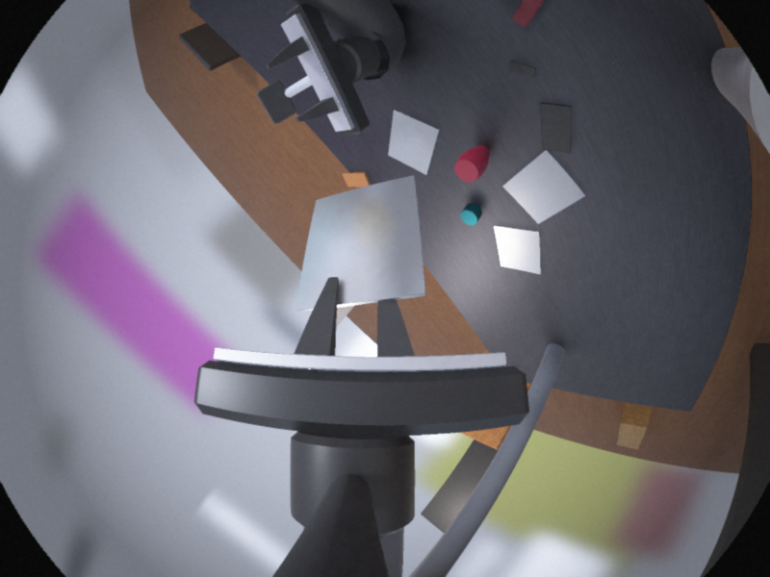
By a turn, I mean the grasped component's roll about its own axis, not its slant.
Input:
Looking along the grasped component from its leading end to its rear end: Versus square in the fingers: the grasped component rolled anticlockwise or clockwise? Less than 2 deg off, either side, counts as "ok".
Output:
clockwise
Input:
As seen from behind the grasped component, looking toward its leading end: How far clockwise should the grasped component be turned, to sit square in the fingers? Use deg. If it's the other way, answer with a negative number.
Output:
17
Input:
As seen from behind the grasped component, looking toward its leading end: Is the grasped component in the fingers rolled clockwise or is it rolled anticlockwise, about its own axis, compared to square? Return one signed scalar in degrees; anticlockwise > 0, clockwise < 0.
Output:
17
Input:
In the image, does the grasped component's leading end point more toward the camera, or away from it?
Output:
away
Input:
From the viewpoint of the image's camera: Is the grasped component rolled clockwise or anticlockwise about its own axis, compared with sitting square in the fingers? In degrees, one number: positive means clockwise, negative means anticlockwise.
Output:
-17
